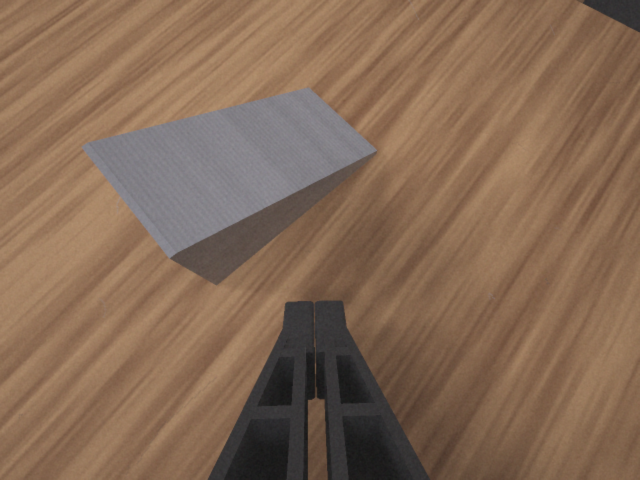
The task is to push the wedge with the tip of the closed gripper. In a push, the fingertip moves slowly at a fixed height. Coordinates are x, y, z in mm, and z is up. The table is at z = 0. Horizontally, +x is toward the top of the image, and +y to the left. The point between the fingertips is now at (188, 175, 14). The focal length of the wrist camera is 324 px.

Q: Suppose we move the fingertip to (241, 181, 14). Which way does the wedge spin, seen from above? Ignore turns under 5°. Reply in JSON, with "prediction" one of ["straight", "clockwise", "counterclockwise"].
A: {"prediction": "counterclockwise"}
